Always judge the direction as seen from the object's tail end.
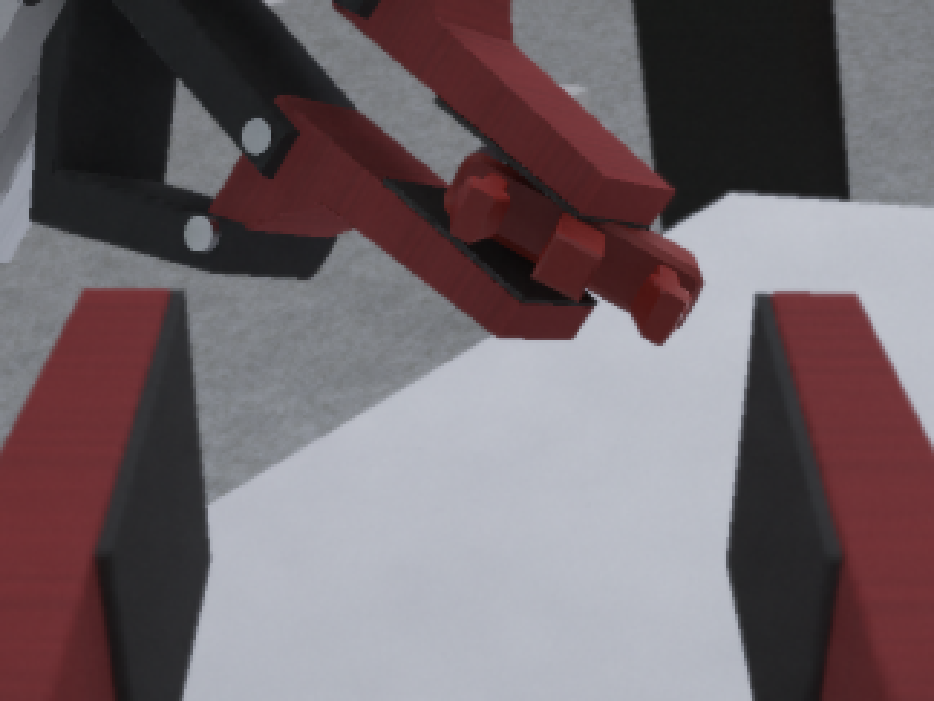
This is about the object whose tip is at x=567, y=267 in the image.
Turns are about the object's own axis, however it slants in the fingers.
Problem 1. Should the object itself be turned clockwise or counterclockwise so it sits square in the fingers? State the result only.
Counterclockwise
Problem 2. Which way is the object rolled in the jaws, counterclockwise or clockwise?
Clockwise
